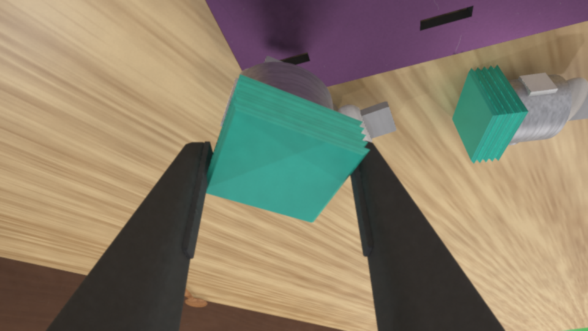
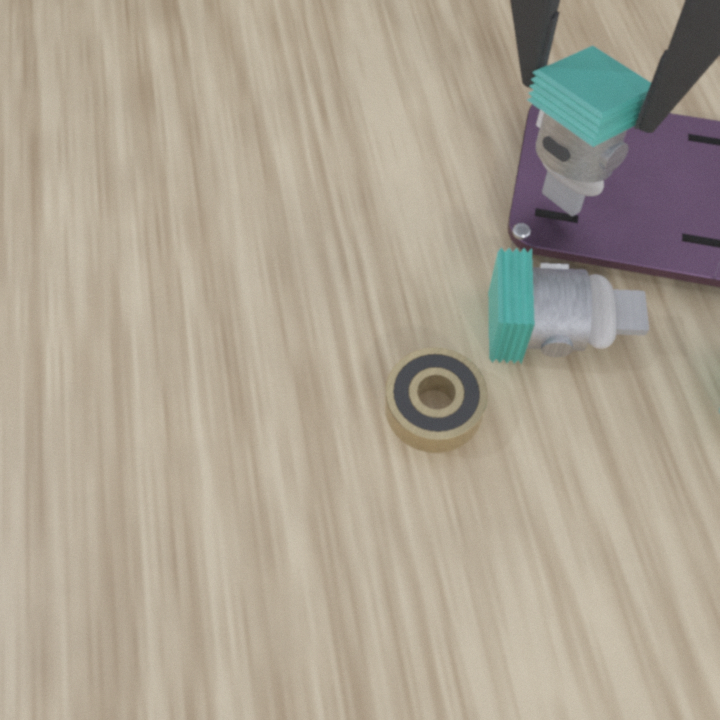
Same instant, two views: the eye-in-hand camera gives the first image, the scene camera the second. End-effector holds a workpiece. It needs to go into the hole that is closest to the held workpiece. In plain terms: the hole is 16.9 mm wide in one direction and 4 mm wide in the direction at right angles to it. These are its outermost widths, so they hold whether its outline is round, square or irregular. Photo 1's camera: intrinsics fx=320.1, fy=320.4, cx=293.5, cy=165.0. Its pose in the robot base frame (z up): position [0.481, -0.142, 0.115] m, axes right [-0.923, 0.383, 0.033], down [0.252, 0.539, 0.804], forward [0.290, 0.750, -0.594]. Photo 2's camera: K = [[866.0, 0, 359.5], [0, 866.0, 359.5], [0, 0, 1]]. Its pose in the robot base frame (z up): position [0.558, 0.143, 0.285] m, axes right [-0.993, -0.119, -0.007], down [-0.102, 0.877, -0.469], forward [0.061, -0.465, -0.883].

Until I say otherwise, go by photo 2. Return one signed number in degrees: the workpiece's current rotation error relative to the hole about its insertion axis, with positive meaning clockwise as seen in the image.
40

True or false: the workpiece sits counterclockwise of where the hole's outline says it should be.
False.

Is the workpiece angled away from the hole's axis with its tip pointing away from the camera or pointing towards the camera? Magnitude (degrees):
towards, 11 degrees

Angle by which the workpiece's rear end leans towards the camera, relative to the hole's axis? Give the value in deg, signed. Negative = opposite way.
-11

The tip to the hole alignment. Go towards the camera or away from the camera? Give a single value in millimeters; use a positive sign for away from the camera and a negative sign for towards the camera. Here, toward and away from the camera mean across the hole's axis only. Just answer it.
-1.7

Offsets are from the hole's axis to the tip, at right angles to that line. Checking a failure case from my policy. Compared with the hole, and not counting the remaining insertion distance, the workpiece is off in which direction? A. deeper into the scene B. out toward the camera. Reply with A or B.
A

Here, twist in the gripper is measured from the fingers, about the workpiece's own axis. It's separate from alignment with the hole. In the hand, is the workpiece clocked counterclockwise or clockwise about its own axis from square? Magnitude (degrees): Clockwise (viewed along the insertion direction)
clockwise, 23 degrees
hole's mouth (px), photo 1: [287, 62]
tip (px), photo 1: [286, 68]
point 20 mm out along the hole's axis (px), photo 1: [288, 98]
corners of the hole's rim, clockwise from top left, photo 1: [264, 64], [307, 52], [310, 61], [268, 72]
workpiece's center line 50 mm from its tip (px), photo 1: [280, 161]
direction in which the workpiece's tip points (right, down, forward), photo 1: [0.01, -0.68, 0.73]
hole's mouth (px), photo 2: [556, 215]
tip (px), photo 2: [560, 203]
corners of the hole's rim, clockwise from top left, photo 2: [535, 207], [578, 215], [577, 223], [534, 216]
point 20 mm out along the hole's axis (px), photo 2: [567, 182]
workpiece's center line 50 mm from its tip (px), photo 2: [593, 90]
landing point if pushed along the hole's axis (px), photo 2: [557, 212]
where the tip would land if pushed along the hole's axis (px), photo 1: [286, 58]

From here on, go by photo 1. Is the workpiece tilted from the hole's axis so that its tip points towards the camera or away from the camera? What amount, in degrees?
away, 11 degrees

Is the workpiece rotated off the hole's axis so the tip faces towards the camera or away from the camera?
away
